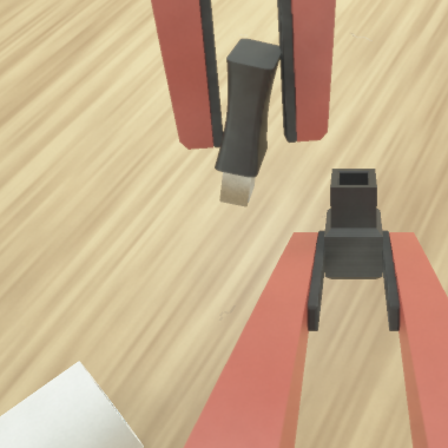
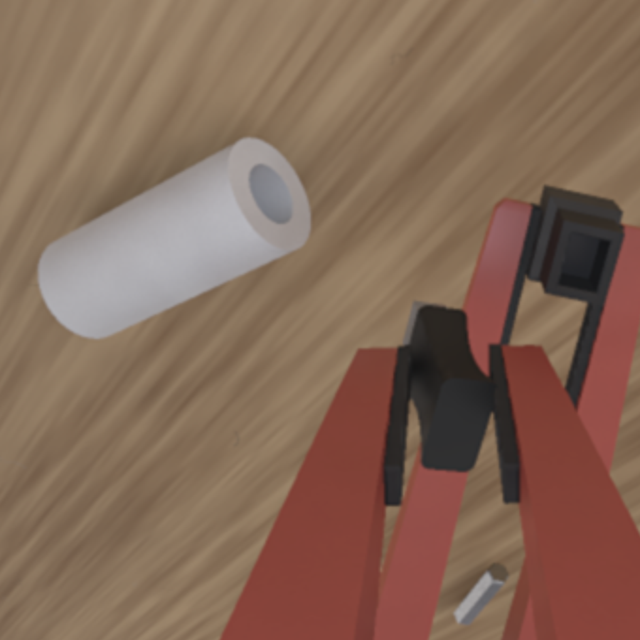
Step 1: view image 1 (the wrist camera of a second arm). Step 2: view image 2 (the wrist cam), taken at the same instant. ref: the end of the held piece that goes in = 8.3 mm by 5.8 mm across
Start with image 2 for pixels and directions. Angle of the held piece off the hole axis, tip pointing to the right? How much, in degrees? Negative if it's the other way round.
-8

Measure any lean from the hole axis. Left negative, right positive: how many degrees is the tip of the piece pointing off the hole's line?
-8°

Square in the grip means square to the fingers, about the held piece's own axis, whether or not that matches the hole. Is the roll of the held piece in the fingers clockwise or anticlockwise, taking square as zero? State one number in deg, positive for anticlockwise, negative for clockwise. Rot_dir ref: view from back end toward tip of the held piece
-15

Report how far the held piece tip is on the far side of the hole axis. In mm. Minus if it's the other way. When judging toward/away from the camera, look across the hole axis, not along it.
+3.8

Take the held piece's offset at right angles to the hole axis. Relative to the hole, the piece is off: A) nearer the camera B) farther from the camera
B

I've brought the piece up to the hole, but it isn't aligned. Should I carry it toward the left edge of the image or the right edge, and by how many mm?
The right edge, 29.1 mm

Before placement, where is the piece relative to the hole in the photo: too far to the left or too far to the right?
It's too far to the left.

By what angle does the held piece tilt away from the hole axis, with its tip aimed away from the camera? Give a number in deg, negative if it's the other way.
-12

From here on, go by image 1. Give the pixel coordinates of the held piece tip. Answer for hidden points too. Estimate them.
(237, 195)

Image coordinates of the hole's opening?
(353, 177)

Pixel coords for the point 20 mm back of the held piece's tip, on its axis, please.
(248, 108)

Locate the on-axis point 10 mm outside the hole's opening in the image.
(353, 137)

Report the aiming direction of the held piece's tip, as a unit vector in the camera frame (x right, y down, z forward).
[-0.21, 0.84, 0.50]

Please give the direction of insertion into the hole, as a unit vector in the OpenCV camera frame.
[0.00, 0.92, 0.39]

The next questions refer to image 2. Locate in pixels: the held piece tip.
(423, 322)

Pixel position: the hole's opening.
(584, 264)

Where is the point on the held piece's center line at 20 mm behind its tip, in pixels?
(445, 385)

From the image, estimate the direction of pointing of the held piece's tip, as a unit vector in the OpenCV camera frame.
[-0.19, -0.46, 0.87]

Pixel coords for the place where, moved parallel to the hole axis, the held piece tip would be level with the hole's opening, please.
(423, 319)

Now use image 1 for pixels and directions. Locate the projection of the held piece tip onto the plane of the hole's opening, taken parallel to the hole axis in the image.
(237, 202)

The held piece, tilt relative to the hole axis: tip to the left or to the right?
Left

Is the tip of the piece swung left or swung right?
It's swung left.

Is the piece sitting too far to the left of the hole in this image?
Yes

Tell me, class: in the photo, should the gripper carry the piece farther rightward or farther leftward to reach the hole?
It should carry it farther rightward.

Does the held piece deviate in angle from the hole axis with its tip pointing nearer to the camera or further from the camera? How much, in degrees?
9 degrees further

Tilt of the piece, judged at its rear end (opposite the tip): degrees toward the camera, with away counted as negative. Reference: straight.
9°
